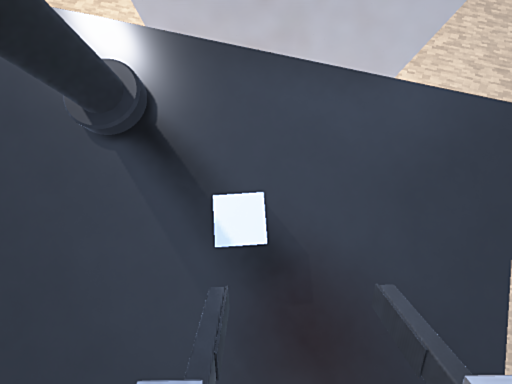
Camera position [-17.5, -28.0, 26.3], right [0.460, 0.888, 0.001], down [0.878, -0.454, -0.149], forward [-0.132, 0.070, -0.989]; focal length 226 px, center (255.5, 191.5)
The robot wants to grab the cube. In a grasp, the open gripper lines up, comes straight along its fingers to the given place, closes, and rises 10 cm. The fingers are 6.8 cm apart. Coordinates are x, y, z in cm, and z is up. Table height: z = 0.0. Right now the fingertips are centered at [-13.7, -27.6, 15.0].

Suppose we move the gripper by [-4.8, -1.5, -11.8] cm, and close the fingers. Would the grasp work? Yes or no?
Yes
